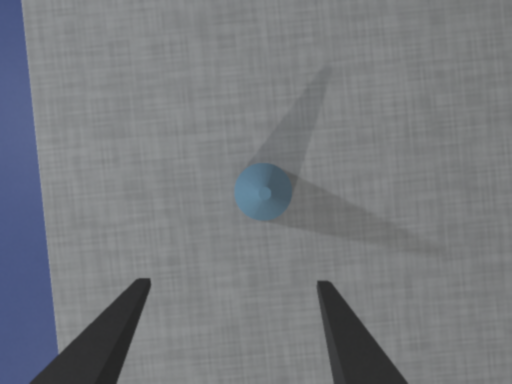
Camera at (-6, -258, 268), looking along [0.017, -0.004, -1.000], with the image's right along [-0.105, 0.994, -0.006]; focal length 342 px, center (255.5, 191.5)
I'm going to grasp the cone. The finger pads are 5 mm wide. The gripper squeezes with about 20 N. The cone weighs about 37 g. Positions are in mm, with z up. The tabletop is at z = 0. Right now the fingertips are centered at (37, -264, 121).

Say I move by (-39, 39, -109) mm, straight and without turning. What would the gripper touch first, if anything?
The cone

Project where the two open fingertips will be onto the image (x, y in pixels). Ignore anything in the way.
(253, 195) and (349, 196)

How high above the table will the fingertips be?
12 mm

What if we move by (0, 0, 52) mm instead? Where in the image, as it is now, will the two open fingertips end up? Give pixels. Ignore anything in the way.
(93, 332) and (348, 336)

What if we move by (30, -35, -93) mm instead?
(138, 281) and (239, 283)

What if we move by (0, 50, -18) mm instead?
(264, 282) and (412, 284)

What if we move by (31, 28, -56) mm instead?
(220, 310) and (340, 312)

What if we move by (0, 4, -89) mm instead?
(197, 246) and (301, 247)

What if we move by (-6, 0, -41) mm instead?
(175, 250) and (305, 251)

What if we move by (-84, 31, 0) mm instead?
(242, 96) and (410, 98)

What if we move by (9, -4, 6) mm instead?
(135, 306) and (308, 309)
